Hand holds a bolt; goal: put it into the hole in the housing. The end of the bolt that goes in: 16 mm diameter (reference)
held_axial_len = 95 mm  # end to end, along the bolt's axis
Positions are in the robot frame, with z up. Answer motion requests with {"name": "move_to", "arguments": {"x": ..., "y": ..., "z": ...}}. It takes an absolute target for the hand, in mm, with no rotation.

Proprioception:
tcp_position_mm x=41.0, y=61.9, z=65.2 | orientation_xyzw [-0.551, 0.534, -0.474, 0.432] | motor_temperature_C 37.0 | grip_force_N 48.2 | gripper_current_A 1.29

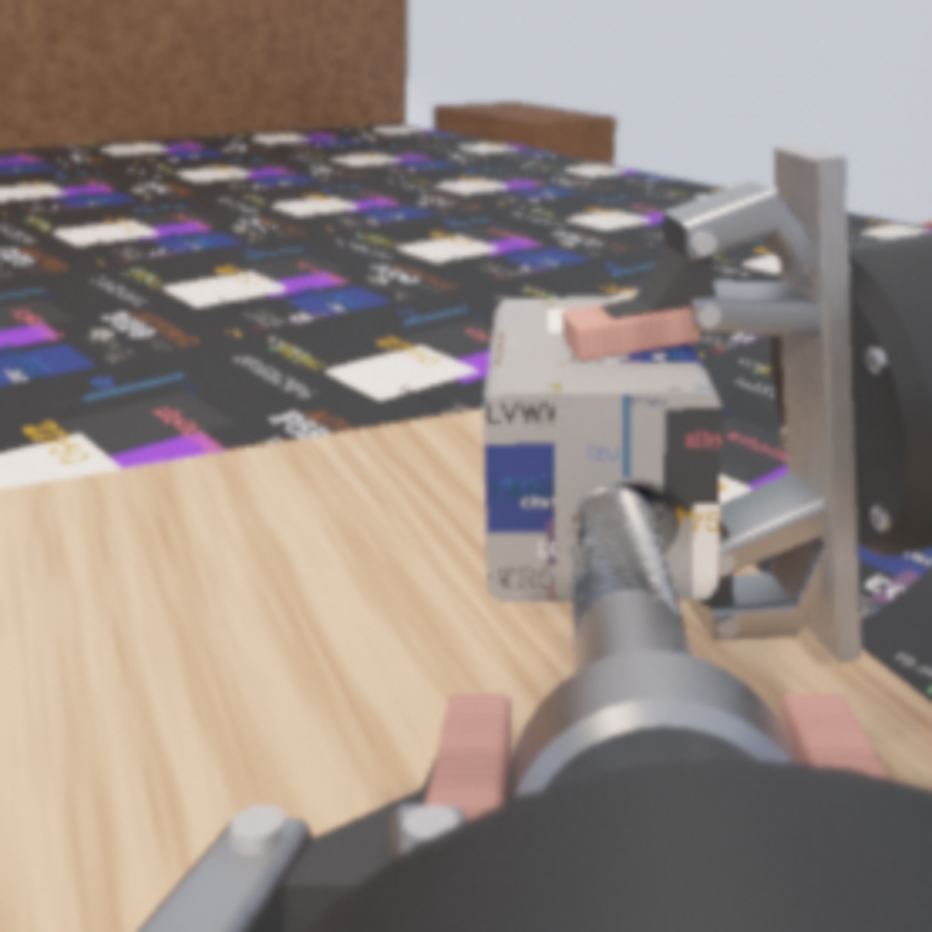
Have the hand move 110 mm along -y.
{"name": "move_to", "arguments": {"x": 41.0, "y": -48.1, "z": 65.2}}
